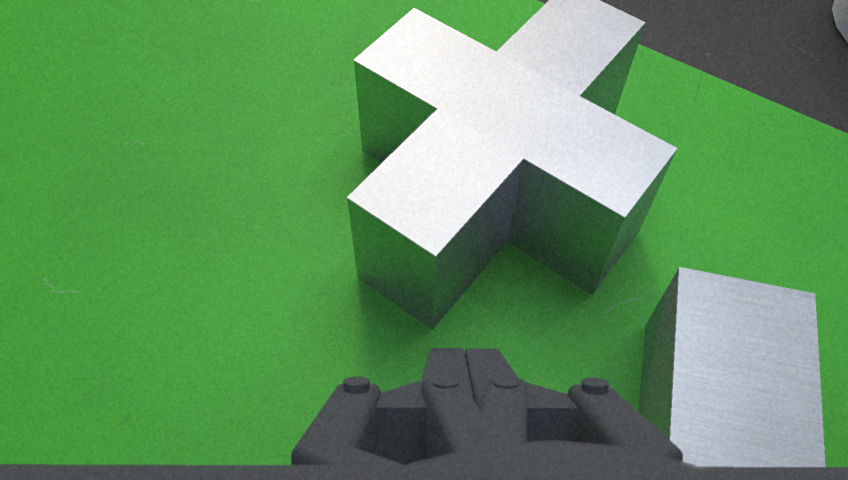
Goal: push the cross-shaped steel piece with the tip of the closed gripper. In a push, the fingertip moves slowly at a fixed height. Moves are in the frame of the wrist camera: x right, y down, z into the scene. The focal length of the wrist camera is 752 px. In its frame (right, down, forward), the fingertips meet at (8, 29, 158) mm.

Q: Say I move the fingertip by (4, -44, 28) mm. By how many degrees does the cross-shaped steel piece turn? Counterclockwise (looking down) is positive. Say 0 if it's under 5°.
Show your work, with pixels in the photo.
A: The push goes from (464, 380) to (475, 180).
In the photo, it goes mostly up.
The center of mass is at (501, 149). Projected to the push's height, it's at (501, 154).
The push's line passes left of the center of mass.
Pushing up, left of the center of mass, turns it clockwise.
Answer: -19
